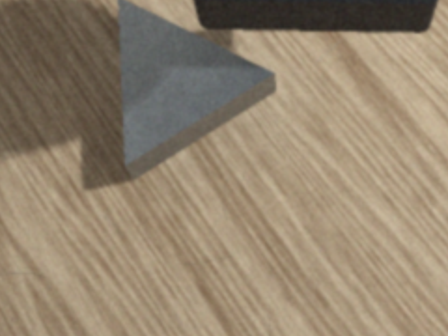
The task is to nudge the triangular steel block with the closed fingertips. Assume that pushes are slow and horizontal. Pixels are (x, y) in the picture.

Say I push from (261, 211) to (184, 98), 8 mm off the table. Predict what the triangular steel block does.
It slides along with almost no turn.
